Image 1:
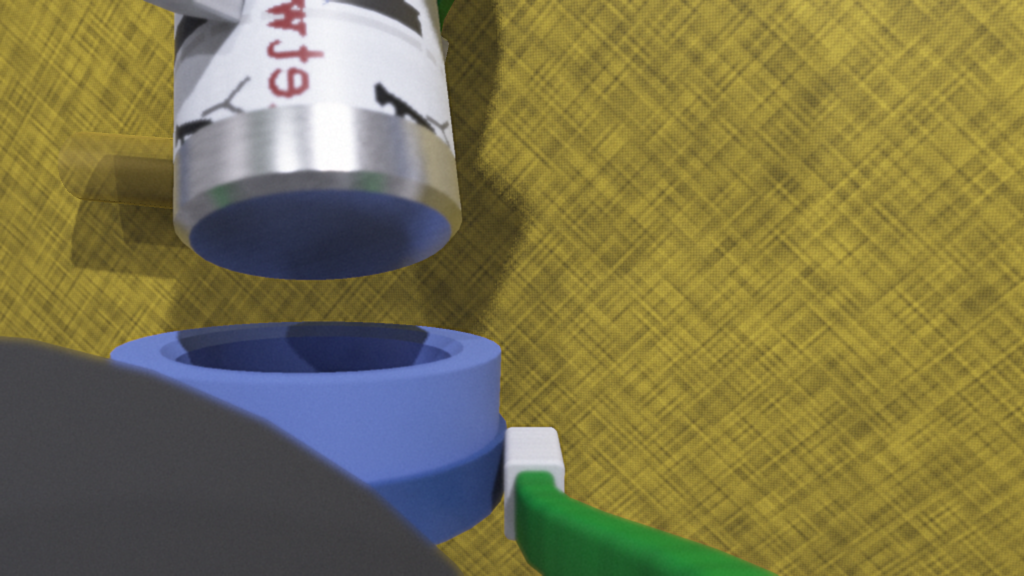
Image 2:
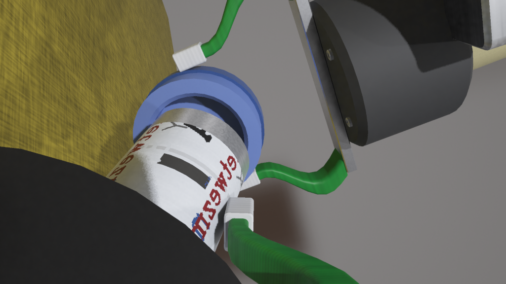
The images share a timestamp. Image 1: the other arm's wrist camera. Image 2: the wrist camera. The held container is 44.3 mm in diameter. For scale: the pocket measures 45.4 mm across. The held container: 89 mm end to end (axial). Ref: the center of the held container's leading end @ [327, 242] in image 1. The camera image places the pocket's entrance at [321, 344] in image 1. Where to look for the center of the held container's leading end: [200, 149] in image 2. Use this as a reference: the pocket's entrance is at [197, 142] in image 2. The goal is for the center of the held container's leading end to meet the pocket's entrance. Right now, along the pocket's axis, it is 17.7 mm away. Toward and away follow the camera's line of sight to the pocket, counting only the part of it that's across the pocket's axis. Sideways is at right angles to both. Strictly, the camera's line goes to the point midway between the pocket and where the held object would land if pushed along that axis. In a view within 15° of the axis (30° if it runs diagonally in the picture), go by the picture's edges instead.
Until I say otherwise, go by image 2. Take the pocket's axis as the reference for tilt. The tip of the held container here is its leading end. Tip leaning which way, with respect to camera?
Toward the camera.

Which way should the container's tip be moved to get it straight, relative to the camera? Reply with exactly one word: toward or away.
away

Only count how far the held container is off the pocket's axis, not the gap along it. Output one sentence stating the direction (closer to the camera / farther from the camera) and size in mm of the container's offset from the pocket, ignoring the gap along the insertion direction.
The container is 6.2 mm closer to the camera.

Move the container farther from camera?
Yes

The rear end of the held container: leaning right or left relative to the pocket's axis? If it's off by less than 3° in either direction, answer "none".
Left

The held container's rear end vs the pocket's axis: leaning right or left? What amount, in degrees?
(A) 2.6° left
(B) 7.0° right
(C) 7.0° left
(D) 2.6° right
C
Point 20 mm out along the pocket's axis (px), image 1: [322, 228]
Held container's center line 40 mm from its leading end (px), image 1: [314, 31]
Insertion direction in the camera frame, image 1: [-0.03, 1.00, 0.07]
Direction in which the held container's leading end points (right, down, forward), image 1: [0.13, 0.96, -0.26]
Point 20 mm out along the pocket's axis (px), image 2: [189, 161]
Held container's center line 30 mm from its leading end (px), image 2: [168, 201]
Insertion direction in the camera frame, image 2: [0.02, -0.40, 0.92]
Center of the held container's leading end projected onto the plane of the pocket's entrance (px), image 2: [206, 134]
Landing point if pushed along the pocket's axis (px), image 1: [325, 350]

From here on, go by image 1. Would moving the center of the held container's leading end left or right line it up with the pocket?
Left

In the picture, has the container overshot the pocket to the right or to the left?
It has overshot to the right.

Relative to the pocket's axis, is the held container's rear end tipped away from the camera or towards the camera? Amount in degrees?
Away, 21.2°
